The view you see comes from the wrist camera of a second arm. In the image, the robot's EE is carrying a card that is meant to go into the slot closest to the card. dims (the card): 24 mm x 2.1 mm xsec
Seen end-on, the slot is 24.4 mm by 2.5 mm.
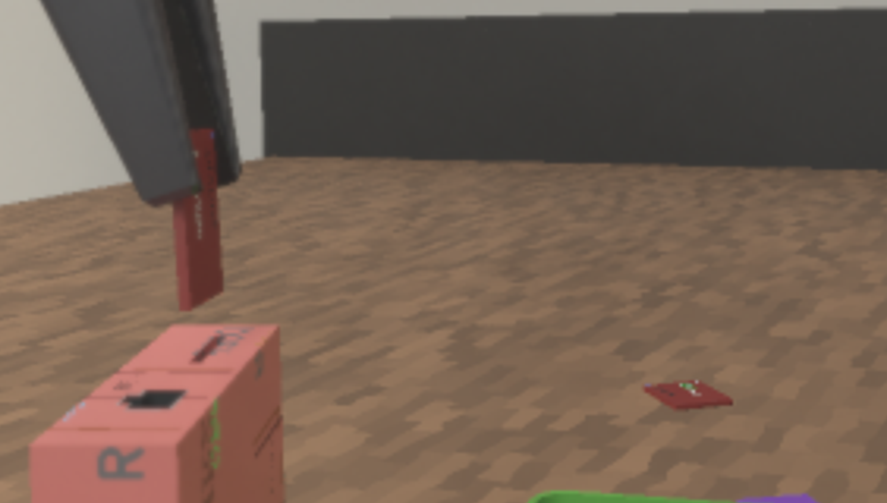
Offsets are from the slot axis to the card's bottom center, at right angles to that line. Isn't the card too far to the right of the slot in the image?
No
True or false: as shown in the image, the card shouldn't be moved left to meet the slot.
True
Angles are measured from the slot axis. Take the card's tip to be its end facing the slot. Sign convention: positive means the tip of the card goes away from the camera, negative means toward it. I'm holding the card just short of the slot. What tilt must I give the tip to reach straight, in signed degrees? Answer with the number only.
3
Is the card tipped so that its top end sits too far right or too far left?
left
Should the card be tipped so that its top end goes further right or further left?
right
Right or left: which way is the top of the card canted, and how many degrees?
Left, 2 degrees
